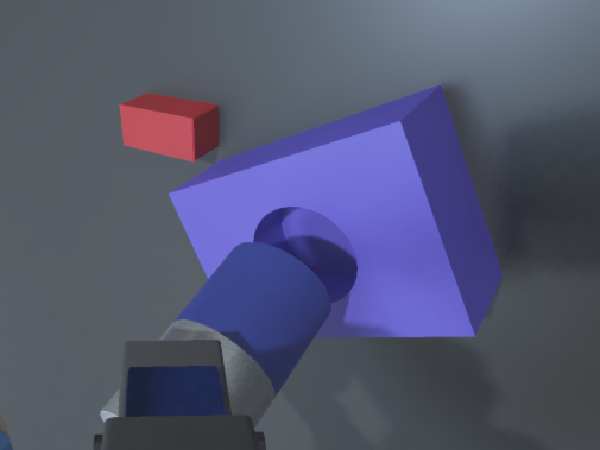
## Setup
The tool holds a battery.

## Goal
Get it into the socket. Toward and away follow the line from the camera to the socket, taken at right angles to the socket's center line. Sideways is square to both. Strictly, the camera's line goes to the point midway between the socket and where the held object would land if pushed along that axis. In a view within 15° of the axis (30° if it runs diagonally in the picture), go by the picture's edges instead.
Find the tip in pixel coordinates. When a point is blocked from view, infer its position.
(278, 283)
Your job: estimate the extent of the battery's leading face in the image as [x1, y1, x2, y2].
[230, 240, 331, 322]
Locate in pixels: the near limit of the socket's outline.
(334, 223)
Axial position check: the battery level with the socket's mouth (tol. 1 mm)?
No
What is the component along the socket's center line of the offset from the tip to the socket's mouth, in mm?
15.2 mm
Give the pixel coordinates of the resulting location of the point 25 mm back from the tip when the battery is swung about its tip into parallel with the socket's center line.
(232, 330)
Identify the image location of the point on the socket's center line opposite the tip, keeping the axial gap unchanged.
(278, 281)
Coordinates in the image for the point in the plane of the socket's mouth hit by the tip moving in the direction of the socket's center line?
(302, 258)
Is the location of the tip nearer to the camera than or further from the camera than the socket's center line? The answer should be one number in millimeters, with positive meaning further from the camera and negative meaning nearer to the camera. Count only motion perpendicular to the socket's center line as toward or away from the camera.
+0.3
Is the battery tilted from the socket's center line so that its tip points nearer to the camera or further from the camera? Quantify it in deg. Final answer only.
Nearer, 15°
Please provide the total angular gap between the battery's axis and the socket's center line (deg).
17°
